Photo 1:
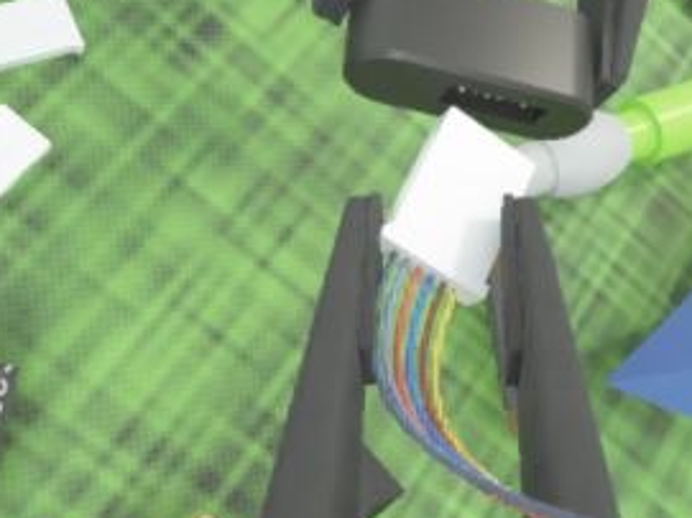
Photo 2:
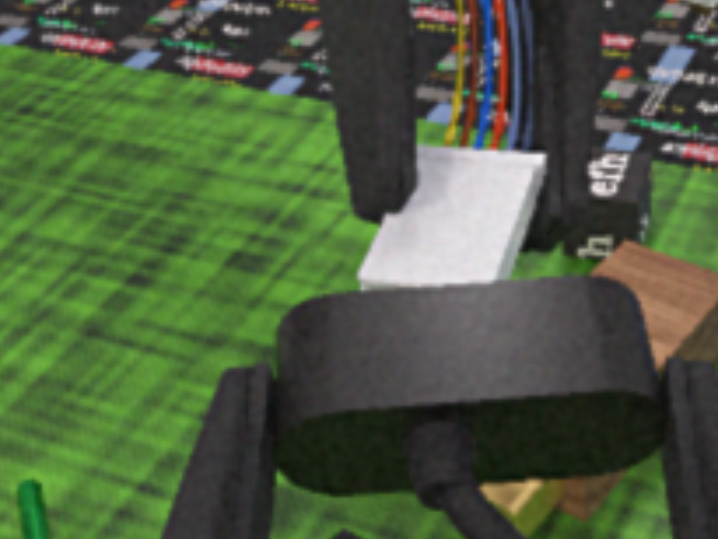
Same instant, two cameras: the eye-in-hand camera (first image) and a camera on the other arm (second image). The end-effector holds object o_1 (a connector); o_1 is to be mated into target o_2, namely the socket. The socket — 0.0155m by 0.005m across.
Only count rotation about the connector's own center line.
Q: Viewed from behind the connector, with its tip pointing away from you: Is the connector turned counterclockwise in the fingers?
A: no

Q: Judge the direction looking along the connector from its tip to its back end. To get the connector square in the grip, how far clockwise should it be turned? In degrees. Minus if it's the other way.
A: 29.3
